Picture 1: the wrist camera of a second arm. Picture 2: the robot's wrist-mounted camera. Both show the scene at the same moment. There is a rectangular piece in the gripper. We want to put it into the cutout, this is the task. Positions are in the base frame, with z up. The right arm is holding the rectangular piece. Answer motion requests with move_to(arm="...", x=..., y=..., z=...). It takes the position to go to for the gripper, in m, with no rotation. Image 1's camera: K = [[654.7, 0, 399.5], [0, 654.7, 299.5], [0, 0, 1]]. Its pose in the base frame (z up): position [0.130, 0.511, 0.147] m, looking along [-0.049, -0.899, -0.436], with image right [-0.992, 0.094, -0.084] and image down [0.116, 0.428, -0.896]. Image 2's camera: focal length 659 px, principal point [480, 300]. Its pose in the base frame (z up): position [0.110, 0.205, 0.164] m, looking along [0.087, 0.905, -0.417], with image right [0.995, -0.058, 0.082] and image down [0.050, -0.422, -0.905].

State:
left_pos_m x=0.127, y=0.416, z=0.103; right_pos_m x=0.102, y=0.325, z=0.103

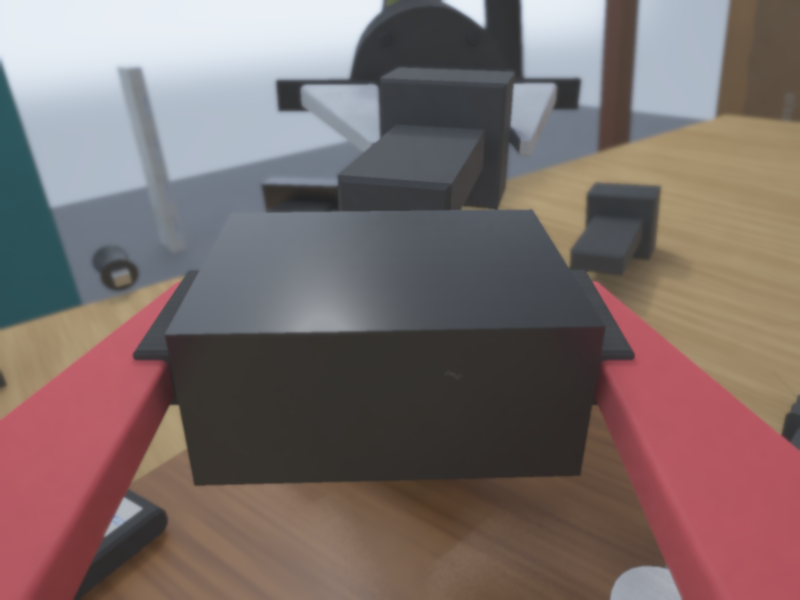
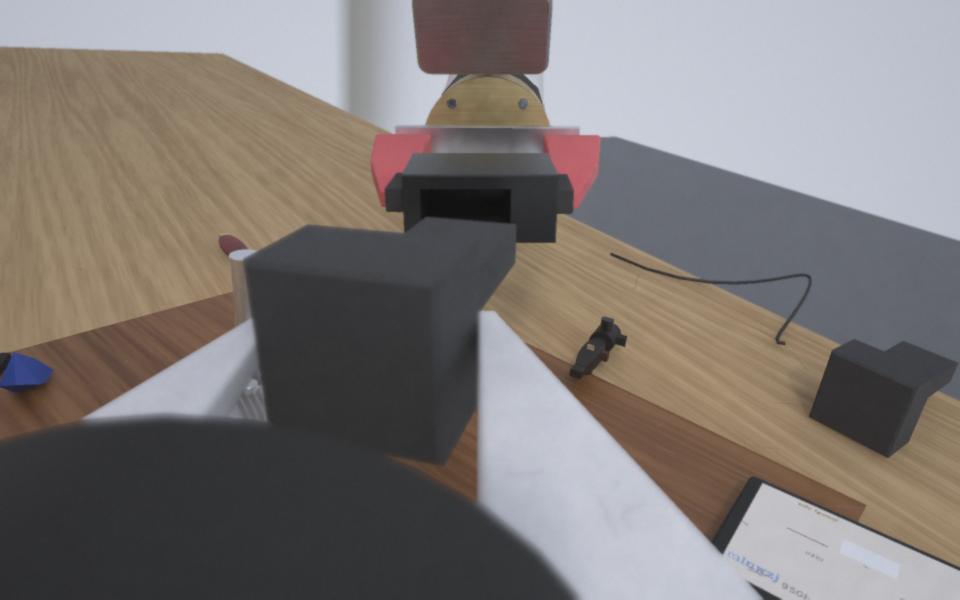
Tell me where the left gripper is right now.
x=0.127, y=0.416, z=0.103
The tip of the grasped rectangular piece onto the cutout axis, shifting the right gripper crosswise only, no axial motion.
move_to(arm="right", x=0.100, y=0.325, z=0.102)
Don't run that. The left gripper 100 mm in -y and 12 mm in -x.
move_to(arm="left", x=0.115, y=0.316, z=0.103)
